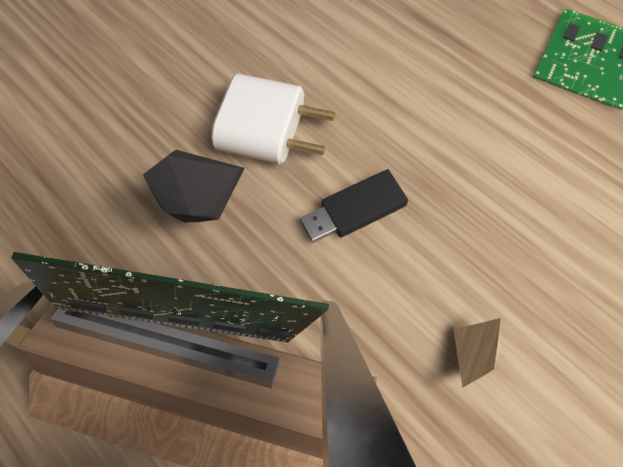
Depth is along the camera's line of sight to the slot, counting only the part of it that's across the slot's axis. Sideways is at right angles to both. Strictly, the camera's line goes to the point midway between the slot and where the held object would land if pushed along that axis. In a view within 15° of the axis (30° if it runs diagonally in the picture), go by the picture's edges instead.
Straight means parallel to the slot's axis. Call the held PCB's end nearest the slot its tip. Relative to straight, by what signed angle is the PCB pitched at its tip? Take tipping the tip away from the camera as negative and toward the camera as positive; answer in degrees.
-21°
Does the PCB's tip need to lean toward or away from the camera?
It needs to lean toward the camera.
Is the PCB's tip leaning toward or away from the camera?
It's leaning away from the camera.
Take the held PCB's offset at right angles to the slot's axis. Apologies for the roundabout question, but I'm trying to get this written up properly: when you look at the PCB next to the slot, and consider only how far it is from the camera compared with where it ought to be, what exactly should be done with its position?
Move it farther from the camera
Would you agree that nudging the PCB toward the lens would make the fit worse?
Yes
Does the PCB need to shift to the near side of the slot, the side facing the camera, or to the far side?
far
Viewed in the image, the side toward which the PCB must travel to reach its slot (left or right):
Left
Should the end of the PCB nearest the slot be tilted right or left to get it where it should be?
right
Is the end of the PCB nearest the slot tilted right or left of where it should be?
left
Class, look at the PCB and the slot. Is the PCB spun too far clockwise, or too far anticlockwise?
anticlockwise
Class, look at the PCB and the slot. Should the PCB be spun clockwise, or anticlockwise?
clockwise
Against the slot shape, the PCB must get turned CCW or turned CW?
CW
